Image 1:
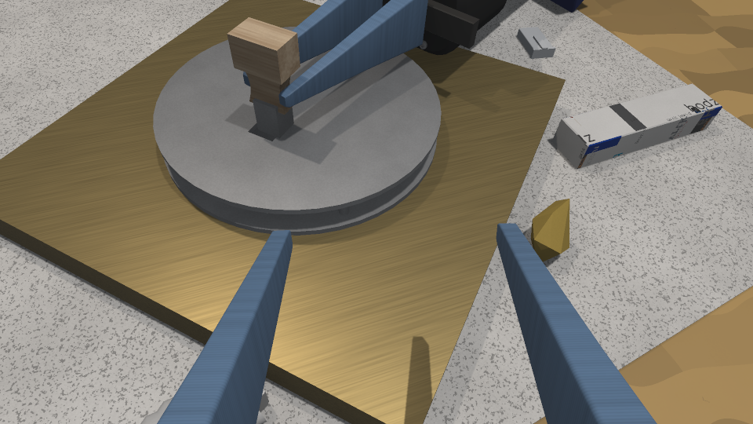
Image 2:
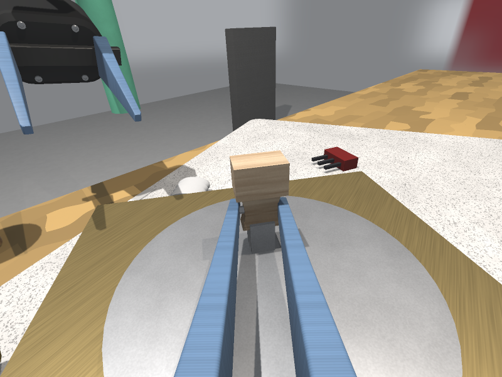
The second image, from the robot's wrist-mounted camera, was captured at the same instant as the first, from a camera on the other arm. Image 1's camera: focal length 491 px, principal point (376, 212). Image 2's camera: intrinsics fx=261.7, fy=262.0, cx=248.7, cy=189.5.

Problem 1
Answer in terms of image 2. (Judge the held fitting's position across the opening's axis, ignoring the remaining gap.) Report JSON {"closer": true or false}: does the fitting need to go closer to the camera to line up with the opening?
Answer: {"closer": false}
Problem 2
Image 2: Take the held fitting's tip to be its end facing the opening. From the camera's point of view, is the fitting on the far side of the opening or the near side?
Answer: The near side
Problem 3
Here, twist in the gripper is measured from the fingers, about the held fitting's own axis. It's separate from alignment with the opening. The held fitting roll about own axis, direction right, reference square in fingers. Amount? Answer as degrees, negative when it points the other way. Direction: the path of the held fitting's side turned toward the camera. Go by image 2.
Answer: 11
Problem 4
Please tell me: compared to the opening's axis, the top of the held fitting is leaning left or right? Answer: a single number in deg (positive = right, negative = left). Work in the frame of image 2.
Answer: 0
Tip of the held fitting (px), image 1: (276, 127)
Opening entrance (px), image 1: (268, 127)
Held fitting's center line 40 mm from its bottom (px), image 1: (265, 54)
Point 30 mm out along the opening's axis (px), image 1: (259, 75)
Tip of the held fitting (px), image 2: (260, 244)
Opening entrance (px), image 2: (265, 240)
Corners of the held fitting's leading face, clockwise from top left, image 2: (248, 238), (268, 235), (274, 250), (252, 253)
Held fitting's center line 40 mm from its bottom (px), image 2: (259, 179)
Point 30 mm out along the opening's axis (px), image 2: (264, 194)
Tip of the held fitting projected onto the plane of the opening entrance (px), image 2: (260, 244)
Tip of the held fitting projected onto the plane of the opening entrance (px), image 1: (276, 127)
